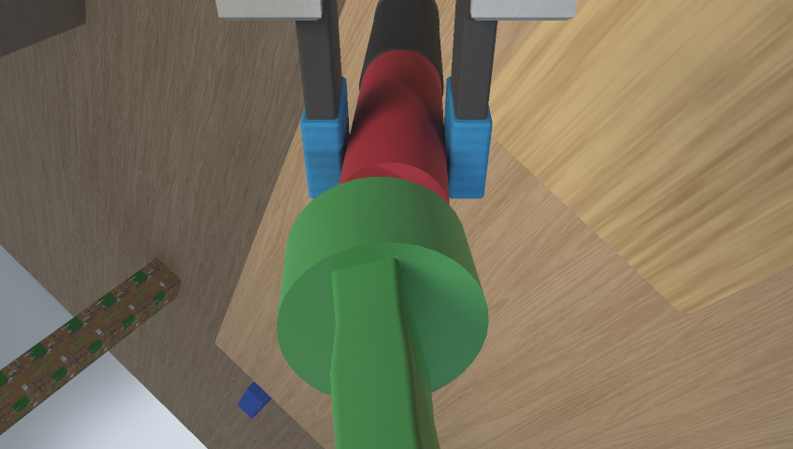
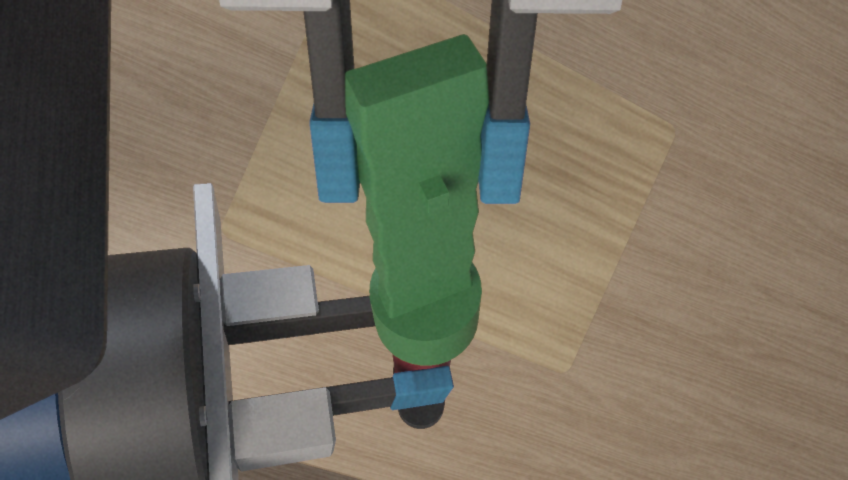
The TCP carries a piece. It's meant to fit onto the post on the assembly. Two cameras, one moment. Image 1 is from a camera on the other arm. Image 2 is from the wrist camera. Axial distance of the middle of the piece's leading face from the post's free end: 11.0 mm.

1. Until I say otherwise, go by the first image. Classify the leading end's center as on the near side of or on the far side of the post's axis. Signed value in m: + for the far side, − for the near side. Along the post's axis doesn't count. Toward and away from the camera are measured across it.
0.0007
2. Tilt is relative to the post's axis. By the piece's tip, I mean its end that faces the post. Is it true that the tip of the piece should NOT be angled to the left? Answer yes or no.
yes
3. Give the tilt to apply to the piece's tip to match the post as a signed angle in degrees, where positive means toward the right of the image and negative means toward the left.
+6°
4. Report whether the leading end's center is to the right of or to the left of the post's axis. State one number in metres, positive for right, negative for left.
-0.0017
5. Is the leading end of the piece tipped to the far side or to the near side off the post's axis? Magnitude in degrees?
Far side, 1°
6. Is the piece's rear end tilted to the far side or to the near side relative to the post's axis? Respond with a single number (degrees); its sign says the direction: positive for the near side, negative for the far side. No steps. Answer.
1
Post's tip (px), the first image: (391, 214)
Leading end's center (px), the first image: (377, 255)
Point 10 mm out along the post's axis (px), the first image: (389, 249)
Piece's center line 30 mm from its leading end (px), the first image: (391, 409)
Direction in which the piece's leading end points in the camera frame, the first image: [-0.08, -0.53, 0.84]
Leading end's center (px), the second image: (426, 316)
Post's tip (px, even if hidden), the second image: (422, 322)
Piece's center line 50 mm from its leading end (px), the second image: (422, 214)
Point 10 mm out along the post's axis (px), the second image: (423, 311)
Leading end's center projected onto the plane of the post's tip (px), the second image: (426, 328)
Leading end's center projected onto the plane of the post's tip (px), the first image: (381, 217)
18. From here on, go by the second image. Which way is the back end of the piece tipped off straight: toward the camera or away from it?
The back end is tipped away from the camera.
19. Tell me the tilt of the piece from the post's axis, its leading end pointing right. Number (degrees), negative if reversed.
2
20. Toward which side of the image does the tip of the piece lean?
Right
